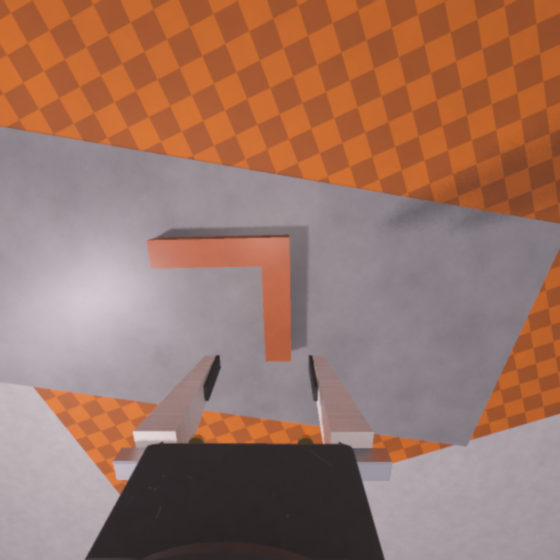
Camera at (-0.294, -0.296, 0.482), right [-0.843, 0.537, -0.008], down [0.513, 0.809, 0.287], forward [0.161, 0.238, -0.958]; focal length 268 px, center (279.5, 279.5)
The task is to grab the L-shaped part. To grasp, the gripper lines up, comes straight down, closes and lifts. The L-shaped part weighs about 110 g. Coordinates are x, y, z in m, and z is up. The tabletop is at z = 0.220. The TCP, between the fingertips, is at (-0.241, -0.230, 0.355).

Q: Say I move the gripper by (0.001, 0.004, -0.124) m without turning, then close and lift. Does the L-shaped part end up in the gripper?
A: Yes

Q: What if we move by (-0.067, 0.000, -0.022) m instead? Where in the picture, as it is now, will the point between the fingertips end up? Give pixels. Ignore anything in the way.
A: (362, 286)

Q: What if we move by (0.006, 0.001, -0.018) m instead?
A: (259, 349)

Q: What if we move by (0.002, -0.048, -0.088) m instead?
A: (236, 257)

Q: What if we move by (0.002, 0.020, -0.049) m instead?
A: (281, 344)
